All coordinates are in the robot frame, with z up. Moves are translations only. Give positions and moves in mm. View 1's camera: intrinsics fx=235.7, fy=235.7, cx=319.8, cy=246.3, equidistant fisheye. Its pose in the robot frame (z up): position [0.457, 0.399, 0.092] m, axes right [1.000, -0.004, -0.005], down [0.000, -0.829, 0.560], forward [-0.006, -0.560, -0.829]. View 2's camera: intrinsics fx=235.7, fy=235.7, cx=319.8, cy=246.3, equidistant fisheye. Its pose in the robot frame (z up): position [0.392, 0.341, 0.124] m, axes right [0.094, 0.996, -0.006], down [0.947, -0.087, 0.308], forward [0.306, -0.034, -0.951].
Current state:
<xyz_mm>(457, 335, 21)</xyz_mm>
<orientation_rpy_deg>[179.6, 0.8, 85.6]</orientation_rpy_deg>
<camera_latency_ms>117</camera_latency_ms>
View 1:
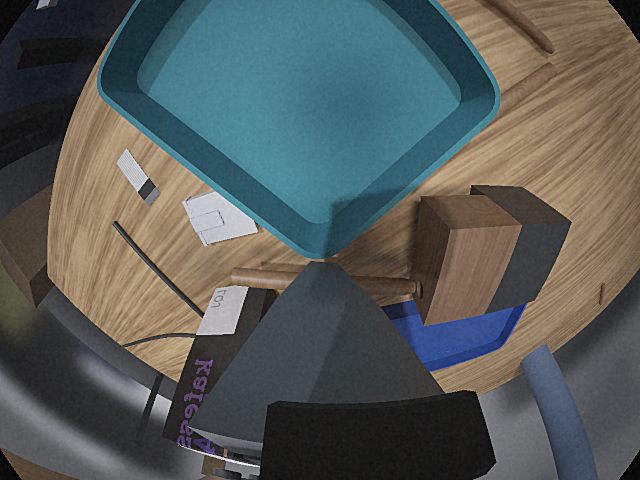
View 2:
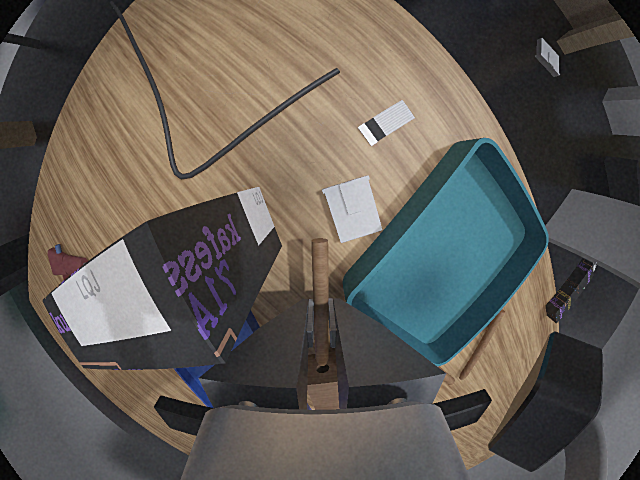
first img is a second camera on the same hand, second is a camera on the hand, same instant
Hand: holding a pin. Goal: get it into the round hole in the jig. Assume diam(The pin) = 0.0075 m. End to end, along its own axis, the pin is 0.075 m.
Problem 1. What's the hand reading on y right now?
335 mm
